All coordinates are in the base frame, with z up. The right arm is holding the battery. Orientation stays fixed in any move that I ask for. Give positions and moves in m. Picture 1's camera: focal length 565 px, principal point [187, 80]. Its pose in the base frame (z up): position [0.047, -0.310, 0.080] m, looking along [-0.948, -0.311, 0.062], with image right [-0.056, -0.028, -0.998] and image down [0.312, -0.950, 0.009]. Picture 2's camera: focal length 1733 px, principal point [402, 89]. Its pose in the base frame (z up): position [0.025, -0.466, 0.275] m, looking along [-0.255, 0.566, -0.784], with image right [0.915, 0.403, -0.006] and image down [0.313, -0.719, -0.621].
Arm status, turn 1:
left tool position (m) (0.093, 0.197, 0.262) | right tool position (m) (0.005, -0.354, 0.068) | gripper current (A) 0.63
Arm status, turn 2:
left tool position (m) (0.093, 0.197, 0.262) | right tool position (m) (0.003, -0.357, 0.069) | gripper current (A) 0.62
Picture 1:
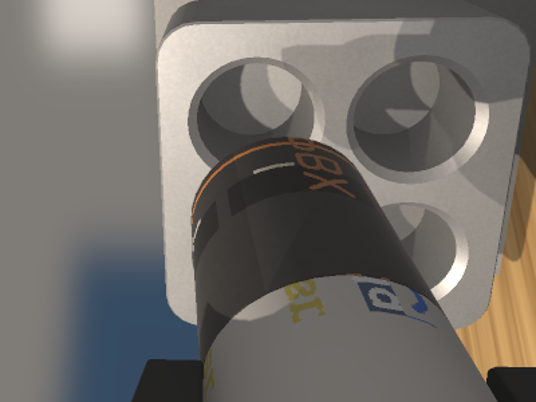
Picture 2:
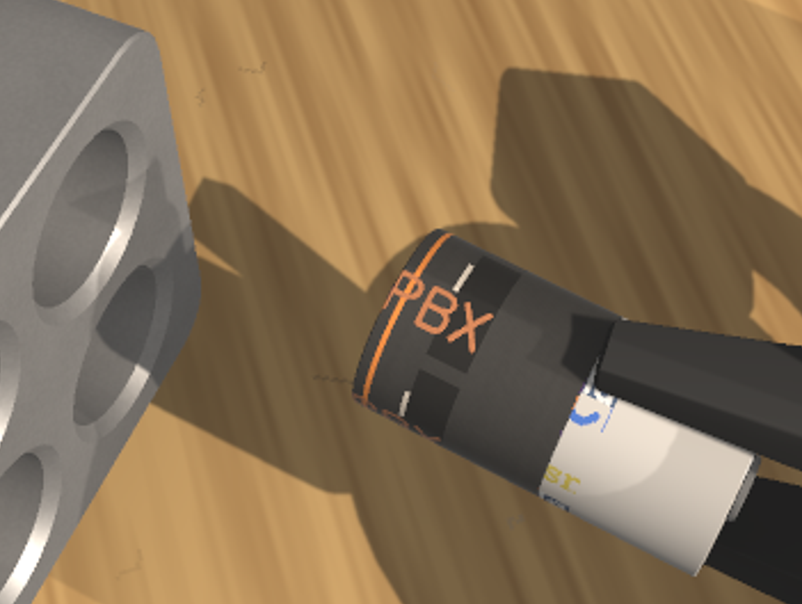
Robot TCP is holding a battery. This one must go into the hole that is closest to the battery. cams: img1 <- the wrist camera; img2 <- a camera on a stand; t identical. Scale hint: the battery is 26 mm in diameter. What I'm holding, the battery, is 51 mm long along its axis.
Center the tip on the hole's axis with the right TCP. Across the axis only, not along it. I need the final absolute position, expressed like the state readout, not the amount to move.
(0.003, -0.361, 0.070)
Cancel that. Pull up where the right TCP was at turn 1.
(0.005, -0.354, 0.068)
